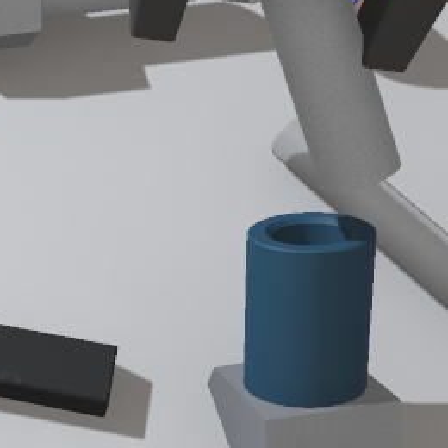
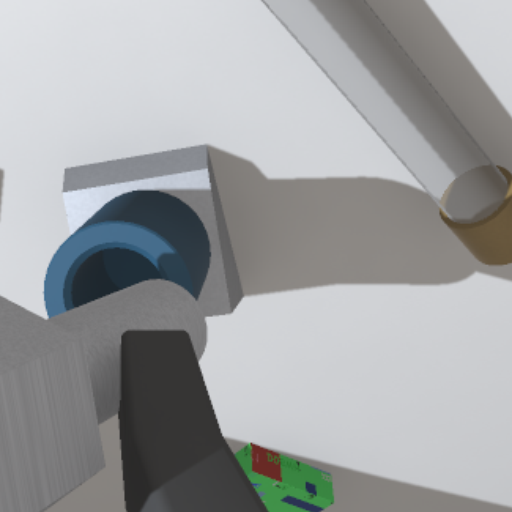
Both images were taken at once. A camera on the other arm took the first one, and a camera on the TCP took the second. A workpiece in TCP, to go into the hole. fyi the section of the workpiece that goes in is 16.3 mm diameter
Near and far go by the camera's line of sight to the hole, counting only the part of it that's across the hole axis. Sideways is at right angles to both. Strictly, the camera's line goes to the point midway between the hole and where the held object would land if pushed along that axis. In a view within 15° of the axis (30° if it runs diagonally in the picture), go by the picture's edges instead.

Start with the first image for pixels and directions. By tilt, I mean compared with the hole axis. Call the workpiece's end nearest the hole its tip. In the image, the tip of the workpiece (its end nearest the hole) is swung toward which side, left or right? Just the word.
right

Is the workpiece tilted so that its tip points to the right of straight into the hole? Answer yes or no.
yes

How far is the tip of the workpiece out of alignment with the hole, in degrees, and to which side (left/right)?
18 degrees, right

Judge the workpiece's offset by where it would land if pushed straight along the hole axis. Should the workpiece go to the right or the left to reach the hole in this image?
The left
